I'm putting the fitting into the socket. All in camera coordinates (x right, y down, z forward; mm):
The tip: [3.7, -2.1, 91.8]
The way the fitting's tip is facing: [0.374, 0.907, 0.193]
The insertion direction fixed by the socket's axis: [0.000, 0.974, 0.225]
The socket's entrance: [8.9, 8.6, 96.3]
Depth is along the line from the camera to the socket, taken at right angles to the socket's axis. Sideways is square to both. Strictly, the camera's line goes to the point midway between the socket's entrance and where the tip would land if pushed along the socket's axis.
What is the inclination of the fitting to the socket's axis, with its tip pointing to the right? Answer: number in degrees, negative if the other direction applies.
+22

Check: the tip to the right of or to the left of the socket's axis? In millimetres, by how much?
Left, 5.1 mm

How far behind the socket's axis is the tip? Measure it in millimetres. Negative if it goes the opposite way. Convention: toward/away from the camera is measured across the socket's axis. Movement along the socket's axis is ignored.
-2.3
